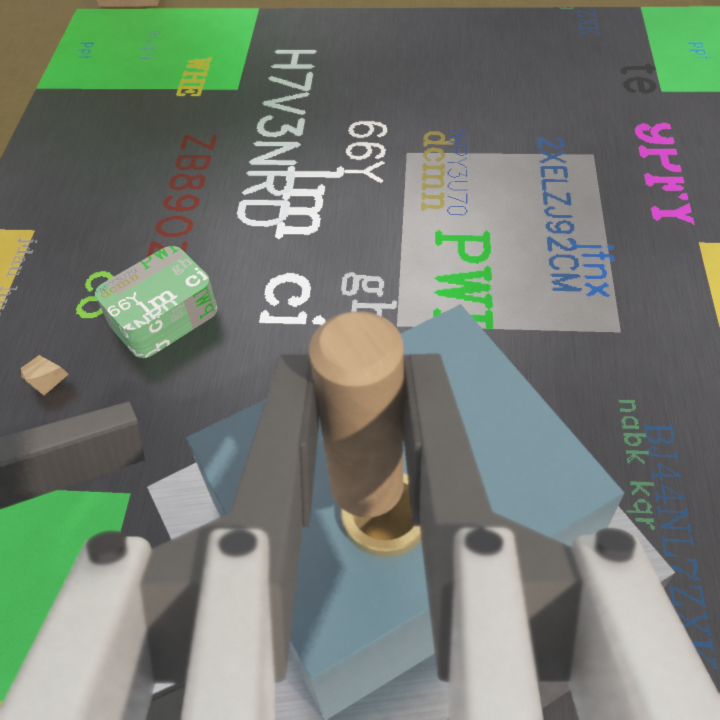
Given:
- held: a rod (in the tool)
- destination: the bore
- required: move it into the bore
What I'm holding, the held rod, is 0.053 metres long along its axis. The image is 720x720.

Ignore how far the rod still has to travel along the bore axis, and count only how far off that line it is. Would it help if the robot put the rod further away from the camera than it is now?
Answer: Yes
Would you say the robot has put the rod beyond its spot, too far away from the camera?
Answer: No
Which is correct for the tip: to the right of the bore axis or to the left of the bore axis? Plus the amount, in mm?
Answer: left, 4 mm
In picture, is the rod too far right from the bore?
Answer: No
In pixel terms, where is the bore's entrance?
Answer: (385, 508)
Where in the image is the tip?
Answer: (367, 488)
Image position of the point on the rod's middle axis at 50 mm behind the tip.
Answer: (356, 350)
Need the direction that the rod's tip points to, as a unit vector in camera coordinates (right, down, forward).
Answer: [0.04, 0.59, 0.80]
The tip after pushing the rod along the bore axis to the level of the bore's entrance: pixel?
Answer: (370, 521)
